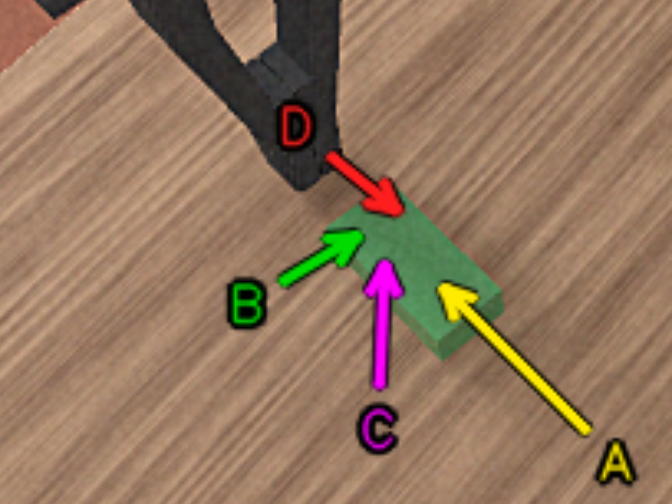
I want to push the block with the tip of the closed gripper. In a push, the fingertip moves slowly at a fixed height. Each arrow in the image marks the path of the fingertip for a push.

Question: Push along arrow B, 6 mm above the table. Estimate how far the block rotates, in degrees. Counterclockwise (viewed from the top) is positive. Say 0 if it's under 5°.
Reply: -27
